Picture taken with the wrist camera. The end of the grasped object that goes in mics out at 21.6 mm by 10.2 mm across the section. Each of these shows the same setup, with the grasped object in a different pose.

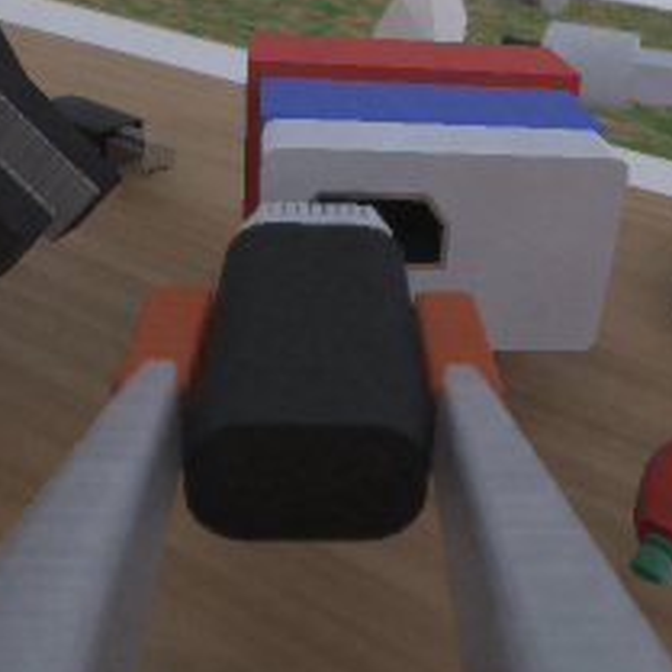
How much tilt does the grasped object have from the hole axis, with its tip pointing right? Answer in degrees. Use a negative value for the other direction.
3.3

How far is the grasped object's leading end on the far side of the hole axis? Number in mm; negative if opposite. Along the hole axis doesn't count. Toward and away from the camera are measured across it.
-3
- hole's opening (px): (370, 231)
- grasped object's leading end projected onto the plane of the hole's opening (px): (314, 220)
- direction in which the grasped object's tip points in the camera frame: [-0.06, -0.35, 0.94]
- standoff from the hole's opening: 5 mm

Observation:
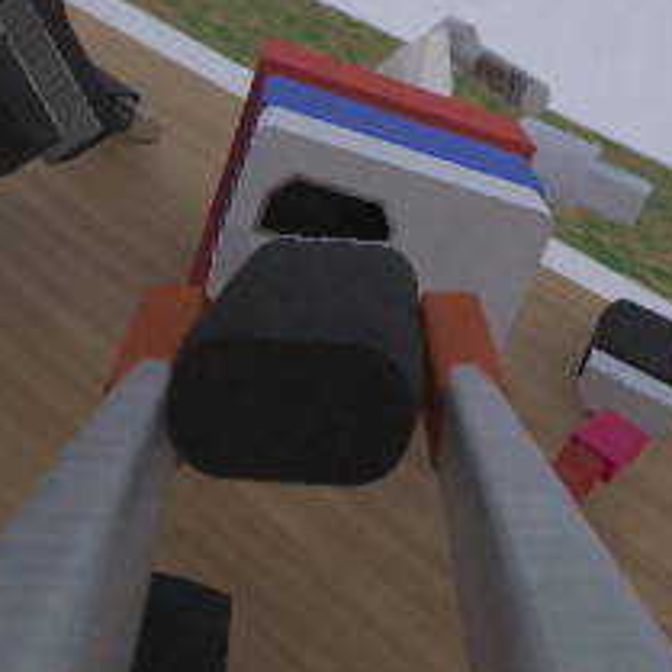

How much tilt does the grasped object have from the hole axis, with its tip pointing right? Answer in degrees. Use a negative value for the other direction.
5.4

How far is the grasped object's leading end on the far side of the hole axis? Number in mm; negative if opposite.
-2
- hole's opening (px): (329, 219)
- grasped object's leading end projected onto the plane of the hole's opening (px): (333, 206)
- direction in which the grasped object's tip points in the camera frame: [0.03, -0.10, 0.99]
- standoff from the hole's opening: 26 mm

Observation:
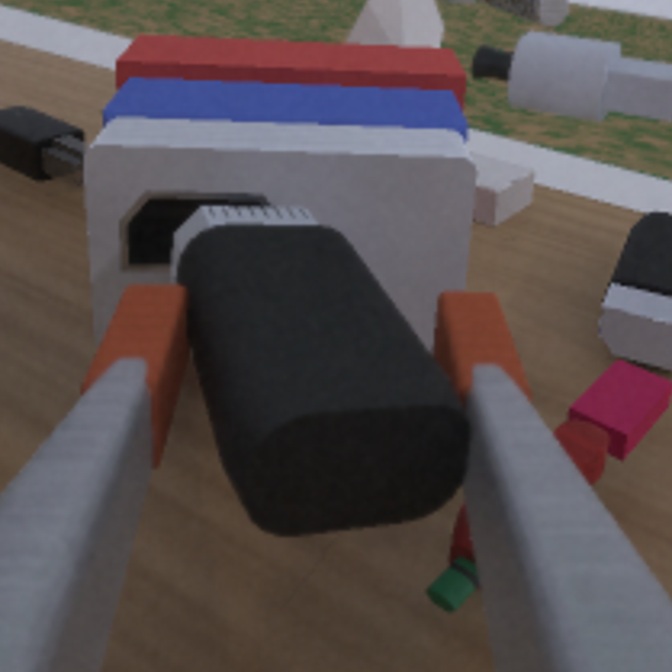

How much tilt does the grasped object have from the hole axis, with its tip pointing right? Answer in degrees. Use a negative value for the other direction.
-15.9

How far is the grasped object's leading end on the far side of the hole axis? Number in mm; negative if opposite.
-2
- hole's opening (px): (204, 233)
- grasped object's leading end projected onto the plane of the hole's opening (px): (252, 230)
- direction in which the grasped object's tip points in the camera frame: [-0.34, -0.32, 0.88]
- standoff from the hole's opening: 3 mm

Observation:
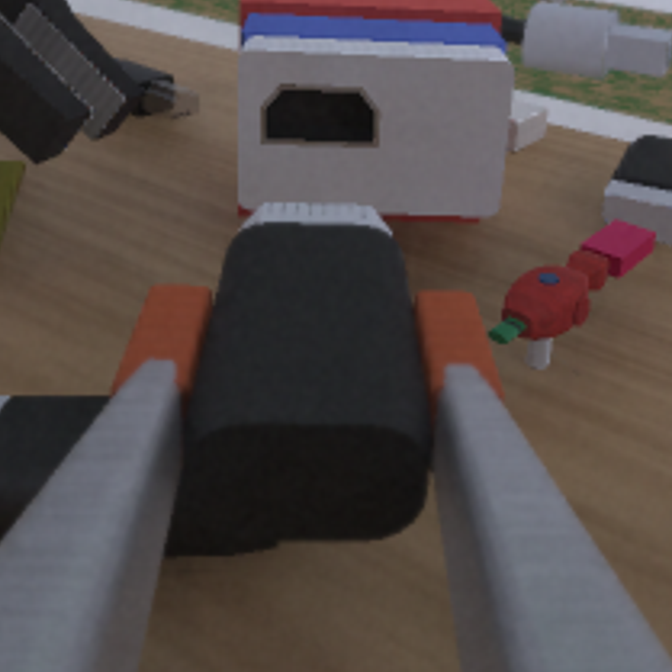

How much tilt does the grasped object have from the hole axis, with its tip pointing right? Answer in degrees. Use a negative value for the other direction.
0.0

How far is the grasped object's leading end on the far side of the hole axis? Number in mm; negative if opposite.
0
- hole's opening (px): (320, 116)
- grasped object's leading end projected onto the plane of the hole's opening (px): (320, 116)
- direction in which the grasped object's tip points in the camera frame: [-0.06, -0.35, 0.94]
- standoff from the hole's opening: 55 mm

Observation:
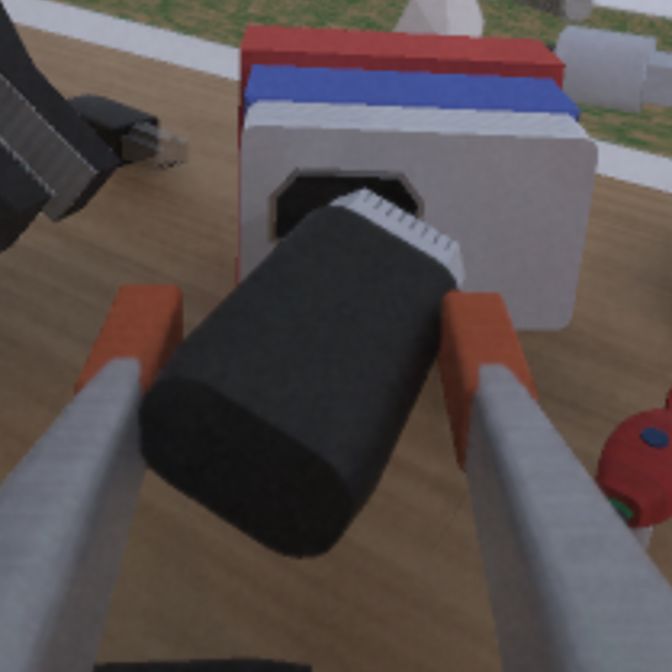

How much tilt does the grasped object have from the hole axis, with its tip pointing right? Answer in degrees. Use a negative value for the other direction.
21.1
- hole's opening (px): (347, 208)
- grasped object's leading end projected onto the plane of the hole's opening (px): (389, 205)
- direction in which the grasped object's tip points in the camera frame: [0.30, -0.31, 0.90]
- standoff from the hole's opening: 13 mm

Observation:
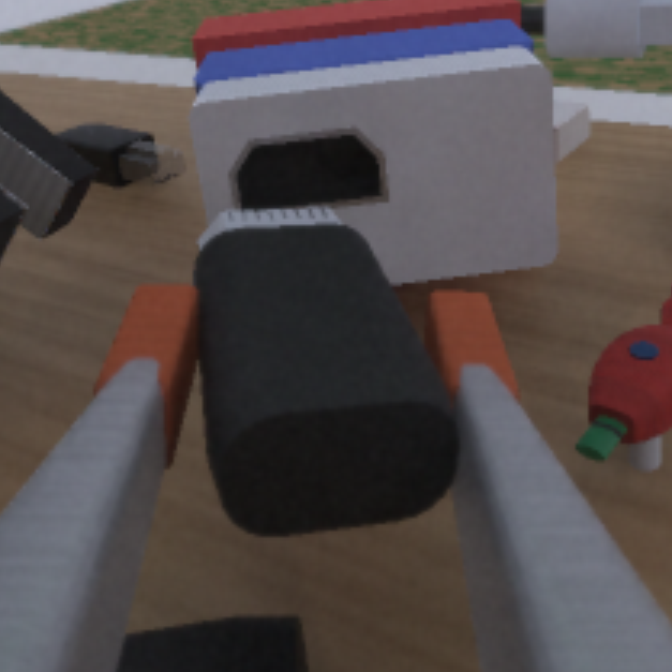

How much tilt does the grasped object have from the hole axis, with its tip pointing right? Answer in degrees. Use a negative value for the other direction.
-9.3

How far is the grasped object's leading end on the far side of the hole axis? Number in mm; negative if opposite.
6
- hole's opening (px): (308, 172)
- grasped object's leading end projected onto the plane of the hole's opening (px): (278, 206)
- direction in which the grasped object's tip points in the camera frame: [-0.24, -0.31, 0.92]
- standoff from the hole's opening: 13 mm

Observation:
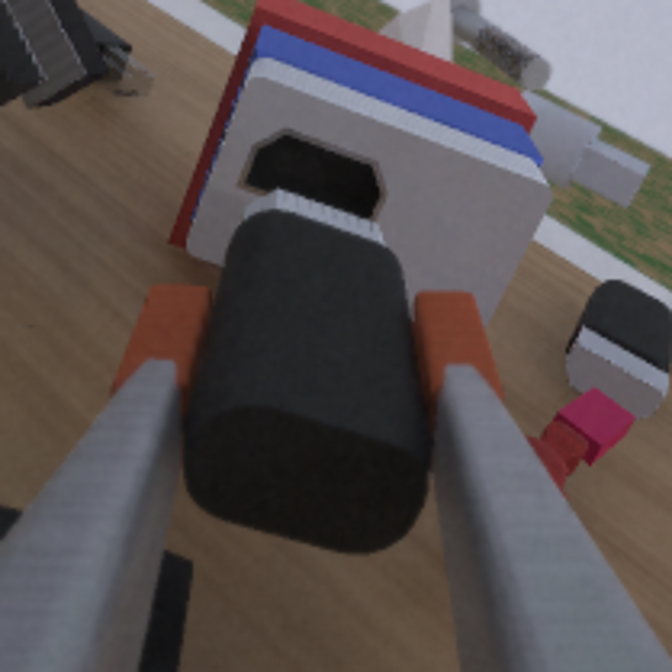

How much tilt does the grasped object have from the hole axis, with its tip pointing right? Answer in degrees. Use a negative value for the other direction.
-0.1

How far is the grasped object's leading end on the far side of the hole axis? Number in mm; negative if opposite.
0
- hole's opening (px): (317, 178)
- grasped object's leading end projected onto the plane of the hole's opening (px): (317, 178)
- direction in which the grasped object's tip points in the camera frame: [-0.06, -0.34, 0.94]
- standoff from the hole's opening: 22 mm

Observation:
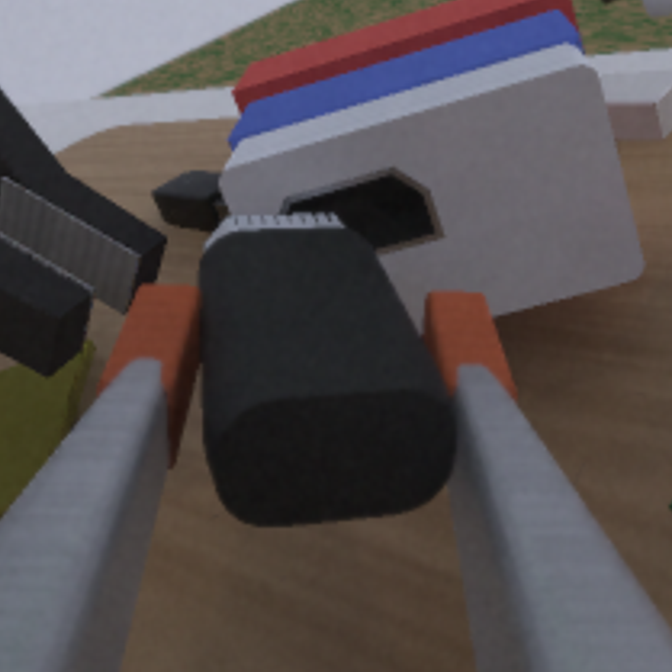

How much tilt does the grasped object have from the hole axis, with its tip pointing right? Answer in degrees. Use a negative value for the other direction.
-12.8

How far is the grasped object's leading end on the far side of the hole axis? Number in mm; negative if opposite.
5
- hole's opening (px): (352, 221)
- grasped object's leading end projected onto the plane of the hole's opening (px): (283, 237)
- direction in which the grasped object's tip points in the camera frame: [-0.22, -0.27, 0.94]
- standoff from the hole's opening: 3 mm
